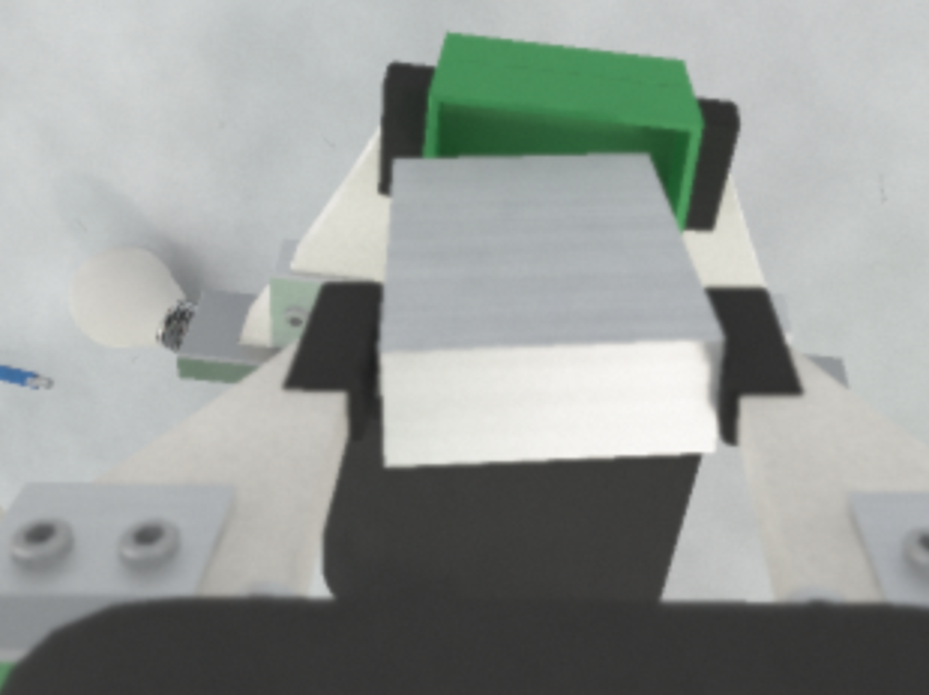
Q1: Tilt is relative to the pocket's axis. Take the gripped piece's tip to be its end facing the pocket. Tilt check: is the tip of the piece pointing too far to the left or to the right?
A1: left
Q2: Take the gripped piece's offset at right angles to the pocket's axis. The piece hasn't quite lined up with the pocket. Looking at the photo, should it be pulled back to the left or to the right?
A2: It should be pulled back to the right.
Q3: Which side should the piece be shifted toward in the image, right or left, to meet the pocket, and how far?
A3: Right, 5.0 mm
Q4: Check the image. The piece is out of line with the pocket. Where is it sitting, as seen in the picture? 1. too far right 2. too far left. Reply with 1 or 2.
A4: 2
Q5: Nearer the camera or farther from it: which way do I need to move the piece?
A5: Nearer the camera.
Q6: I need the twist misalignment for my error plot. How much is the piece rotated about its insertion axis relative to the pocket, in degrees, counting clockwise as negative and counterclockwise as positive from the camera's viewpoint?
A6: 6.3°
